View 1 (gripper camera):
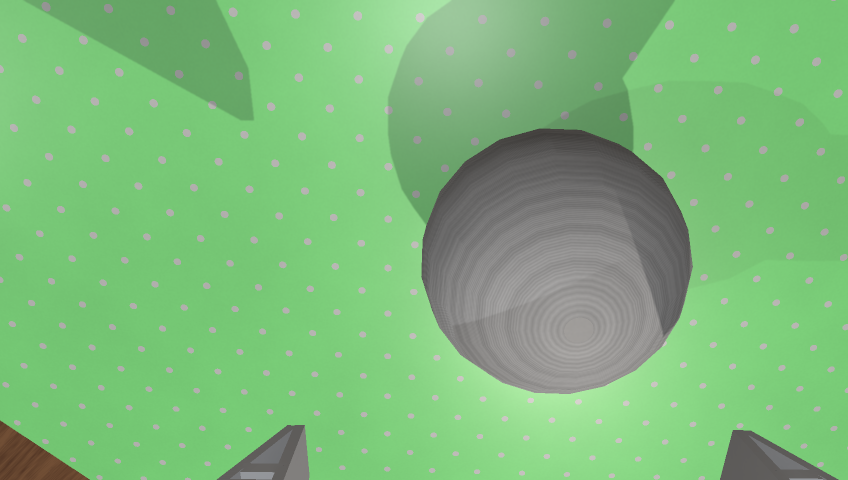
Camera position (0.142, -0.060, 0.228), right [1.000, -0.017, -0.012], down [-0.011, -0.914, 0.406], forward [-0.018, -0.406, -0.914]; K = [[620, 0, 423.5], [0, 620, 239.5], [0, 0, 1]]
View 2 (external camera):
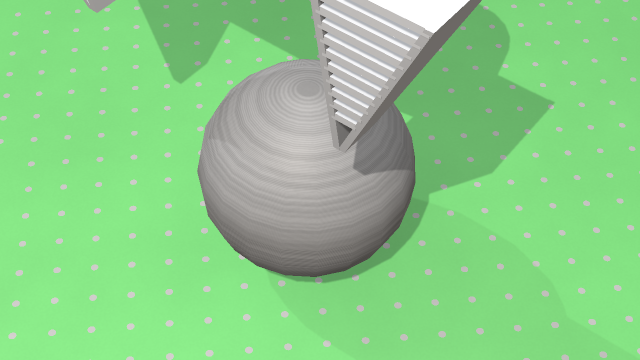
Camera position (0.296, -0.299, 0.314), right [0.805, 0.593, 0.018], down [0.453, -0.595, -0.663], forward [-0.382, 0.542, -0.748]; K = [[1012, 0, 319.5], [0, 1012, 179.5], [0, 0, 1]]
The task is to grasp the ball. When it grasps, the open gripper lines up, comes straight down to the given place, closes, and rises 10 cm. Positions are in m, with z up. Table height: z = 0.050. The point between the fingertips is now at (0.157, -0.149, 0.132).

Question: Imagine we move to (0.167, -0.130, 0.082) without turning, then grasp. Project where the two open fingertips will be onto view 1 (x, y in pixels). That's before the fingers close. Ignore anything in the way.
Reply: (370, 255) and (691, 257)

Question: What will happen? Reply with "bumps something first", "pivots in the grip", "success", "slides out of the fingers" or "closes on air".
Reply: success

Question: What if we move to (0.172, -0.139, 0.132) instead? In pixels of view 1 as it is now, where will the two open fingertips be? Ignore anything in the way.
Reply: (377, 409) and (812, 414)
